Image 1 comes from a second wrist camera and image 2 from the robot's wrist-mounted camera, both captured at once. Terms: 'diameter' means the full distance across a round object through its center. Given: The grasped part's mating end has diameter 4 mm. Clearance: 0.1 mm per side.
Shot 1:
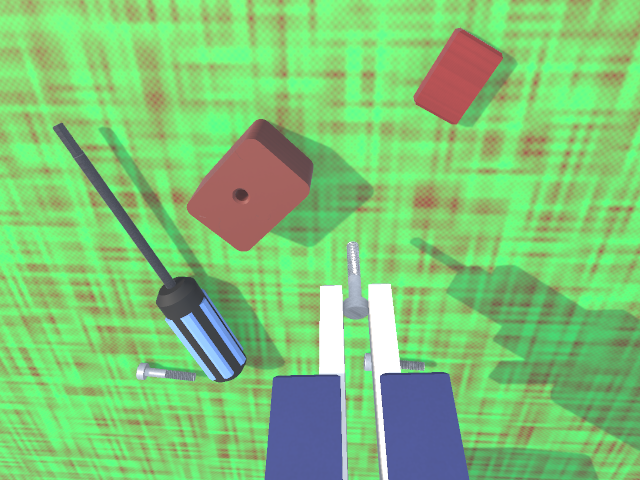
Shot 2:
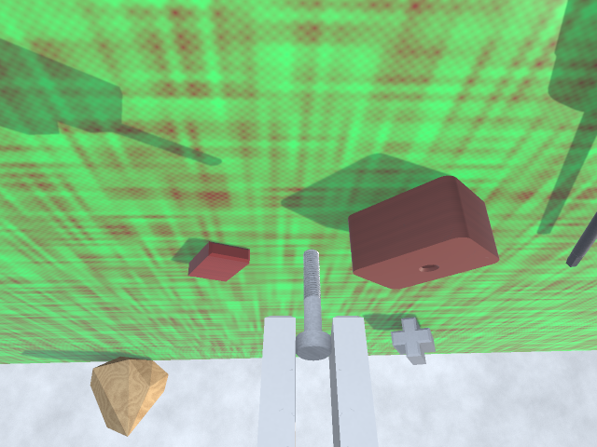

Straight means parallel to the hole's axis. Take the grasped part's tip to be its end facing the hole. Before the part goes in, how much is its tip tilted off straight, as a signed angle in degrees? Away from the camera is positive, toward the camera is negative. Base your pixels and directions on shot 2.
+15°
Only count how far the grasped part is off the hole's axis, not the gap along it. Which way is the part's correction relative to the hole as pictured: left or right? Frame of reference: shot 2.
Right
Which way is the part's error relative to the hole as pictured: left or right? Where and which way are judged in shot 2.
Left
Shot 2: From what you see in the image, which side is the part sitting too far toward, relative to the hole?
The left
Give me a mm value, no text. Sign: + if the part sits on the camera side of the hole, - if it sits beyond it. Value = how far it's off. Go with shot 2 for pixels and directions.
24.6
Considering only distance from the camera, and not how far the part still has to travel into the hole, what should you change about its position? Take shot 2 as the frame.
Move it farther from the camera
